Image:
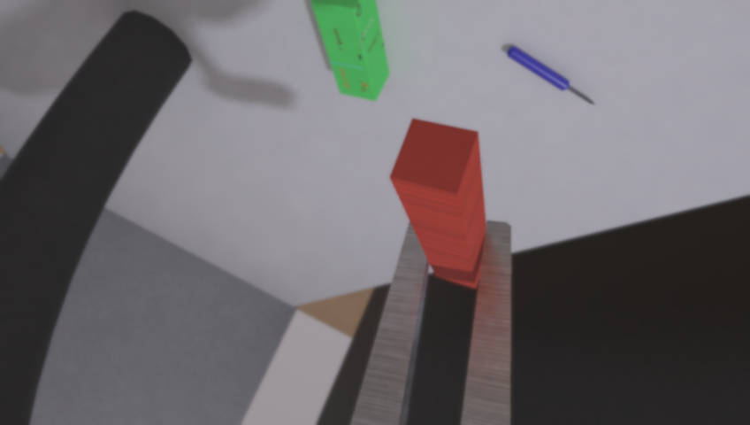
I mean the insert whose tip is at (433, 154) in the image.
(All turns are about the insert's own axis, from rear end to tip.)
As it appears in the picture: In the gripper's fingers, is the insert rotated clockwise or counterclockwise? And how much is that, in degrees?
10° clockwise
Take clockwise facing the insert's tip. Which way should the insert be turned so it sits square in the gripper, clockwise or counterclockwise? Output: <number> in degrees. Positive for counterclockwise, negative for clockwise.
+10
